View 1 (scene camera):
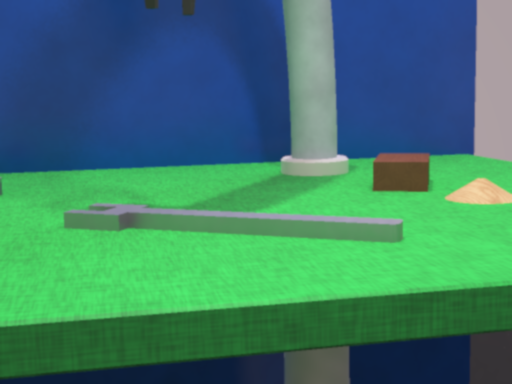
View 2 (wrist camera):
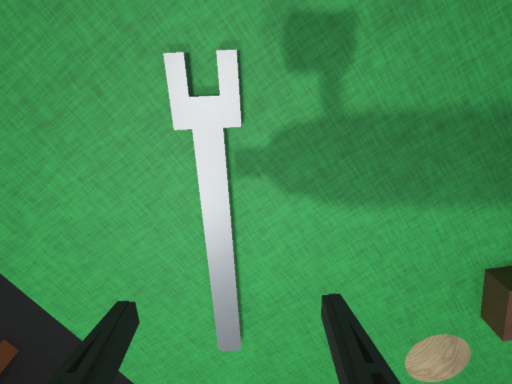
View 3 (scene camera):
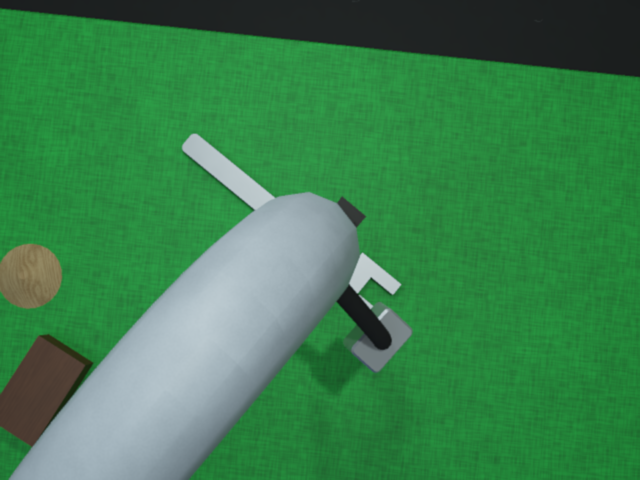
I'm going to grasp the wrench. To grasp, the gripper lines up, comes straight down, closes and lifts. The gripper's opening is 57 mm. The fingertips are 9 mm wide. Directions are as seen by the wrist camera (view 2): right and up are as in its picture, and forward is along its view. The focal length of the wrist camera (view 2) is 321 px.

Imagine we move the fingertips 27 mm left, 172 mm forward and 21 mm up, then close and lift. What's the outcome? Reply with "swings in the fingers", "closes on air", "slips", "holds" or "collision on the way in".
holds
